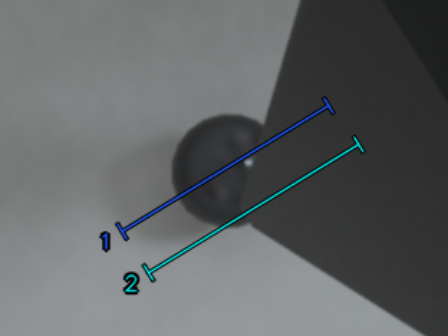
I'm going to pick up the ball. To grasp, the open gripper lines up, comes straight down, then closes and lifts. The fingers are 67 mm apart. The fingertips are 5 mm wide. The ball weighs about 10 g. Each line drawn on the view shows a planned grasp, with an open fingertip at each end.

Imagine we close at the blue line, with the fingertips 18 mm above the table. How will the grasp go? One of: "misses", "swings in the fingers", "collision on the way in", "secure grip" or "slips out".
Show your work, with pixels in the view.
Open fingertips: (122, 231) and (328, 105)
Way in: clear.
The fingers overlap it by 14 mm from their tips.
Width at the pads: 30 mm
Once gripped, the pads press on it about 10° from head-on.
Weight: about 10 g
Center of mass: (228, 171), 1 mm horizontally from the middle of where it's gripped
The pads can hold that.
Answer: secure grip
